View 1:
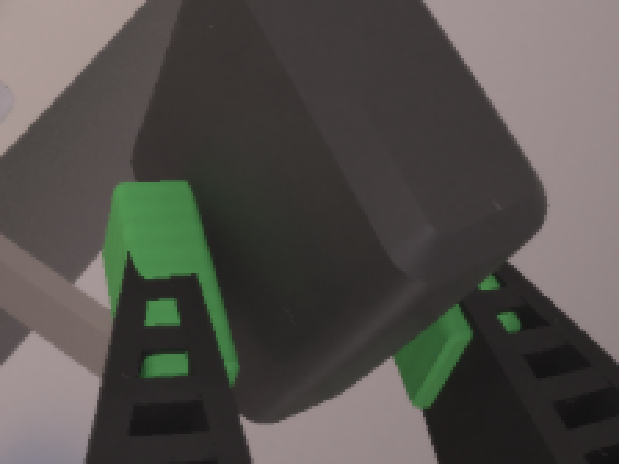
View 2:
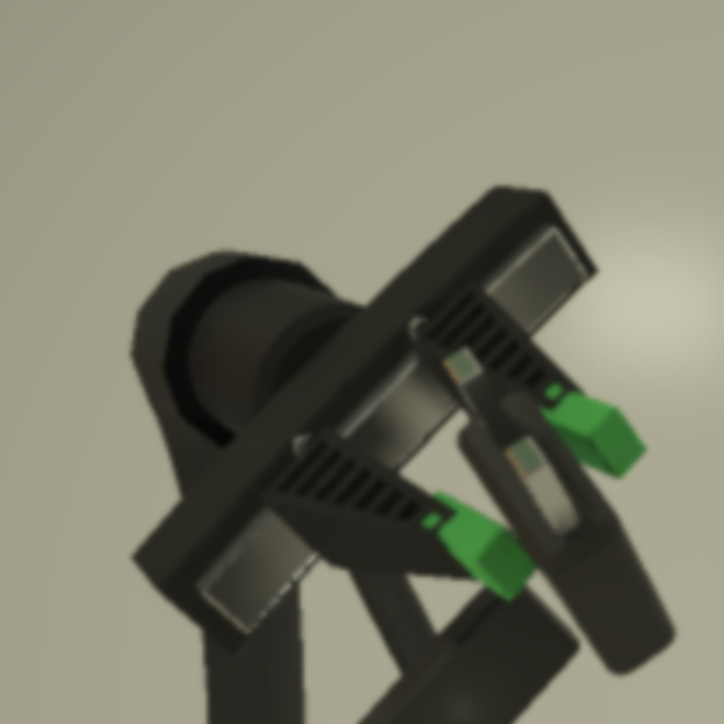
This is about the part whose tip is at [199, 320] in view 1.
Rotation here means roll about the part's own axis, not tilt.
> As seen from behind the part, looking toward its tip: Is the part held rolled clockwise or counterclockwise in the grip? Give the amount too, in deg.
counterclockwise, 16°
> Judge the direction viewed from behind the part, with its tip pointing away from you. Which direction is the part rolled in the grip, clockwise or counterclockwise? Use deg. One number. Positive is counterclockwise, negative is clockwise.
16
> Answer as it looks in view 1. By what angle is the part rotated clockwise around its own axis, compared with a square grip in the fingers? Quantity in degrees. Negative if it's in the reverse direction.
-16
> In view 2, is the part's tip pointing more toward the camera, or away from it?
toward
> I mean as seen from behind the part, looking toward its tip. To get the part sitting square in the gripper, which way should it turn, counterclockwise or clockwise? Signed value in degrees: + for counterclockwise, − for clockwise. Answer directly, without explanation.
-16
